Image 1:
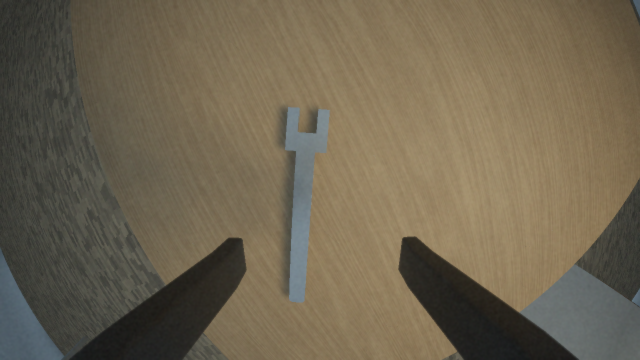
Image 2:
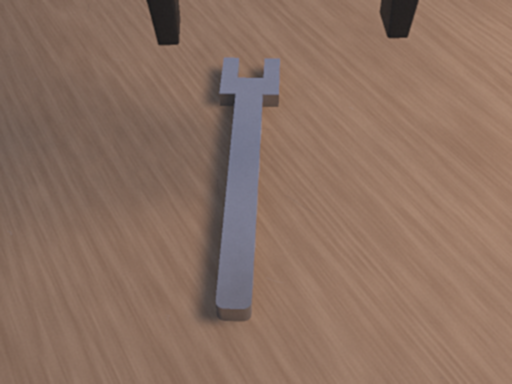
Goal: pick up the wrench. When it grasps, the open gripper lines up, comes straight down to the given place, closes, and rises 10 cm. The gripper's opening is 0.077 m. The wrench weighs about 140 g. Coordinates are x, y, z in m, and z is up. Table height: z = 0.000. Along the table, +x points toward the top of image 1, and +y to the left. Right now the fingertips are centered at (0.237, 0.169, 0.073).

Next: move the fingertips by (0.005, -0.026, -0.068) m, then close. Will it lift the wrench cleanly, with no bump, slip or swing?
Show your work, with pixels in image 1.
Open fingertips: (304, 206) and (406, 205)
Their height above the table: 0.006 m
Way in: a finger hits the wrench at (304, 196).
Answer: No.

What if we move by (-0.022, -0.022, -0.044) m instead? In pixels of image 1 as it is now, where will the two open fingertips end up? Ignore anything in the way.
(297, 255) and (407, 252)

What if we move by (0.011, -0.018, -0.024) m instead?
(284, 219) and (418, 217)

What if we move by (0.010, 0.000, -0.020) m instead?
(253, 222) and (391, 222)
